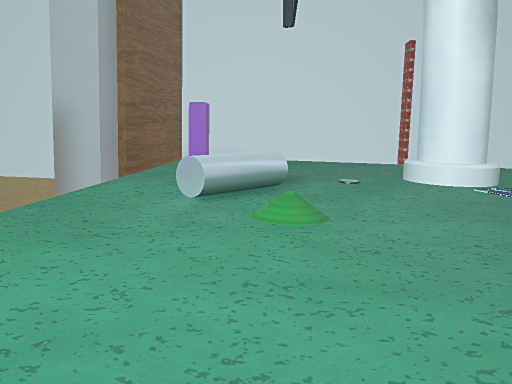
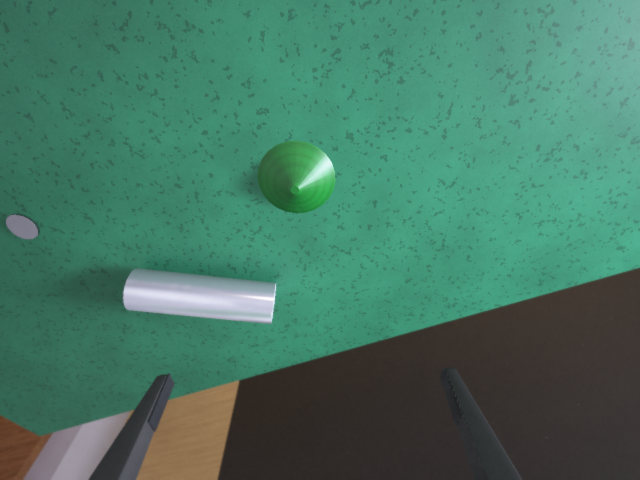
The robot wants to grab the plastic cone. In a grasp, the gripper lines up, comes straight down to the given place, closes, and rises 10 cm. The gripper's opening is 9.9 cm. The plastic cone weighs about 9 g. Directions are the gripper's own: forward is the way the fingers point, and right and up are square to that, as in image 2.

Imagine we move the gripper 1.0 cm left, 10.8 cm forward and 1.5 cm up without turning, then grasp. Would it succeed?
No.

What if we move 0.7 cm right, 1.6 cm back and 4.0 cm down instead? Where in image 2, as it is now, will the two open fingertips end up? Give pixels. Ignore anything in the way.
(203, 474) and (454, 470)
